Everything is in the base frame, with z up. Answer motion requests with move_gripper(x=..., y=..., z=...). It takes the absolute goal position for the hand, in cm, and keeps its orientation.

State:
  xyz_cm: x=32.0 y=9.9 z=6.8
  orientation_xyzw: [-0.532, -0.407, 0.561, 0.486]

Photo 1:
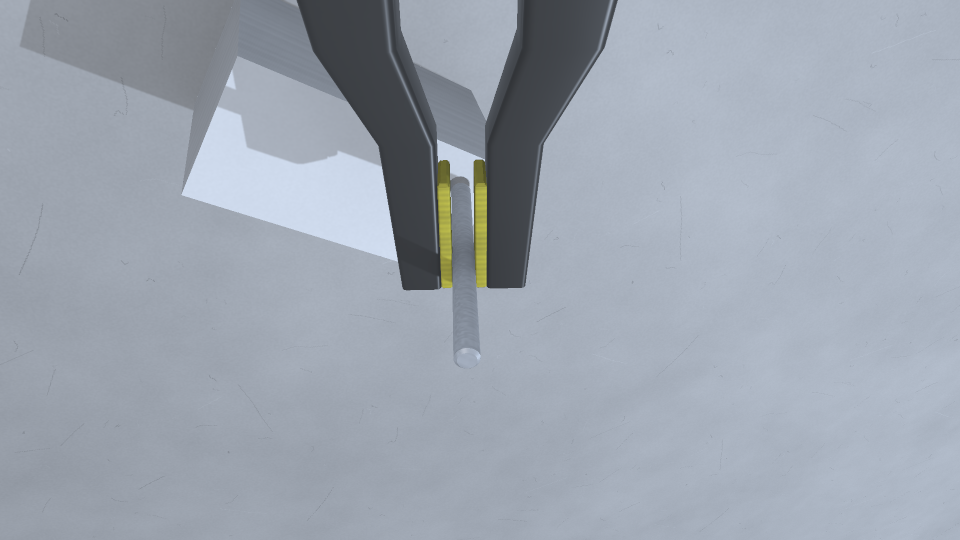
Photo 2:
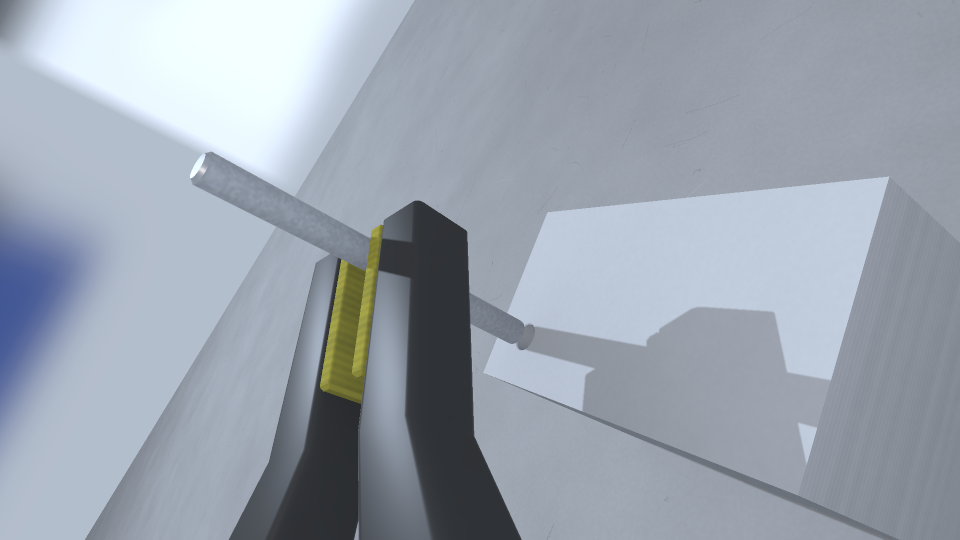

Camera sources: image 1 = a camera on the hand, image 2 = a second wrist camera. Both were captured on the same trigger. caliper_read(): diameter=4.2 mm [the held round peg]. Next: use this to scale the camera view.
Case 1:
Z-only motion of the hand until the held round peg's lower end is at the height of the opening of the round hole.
move_gripper(x=32.0, y=9.9, z=6.6)
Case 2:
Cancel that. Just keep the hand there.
move_gripper(x=32.0, y=9.9, z=6.8)
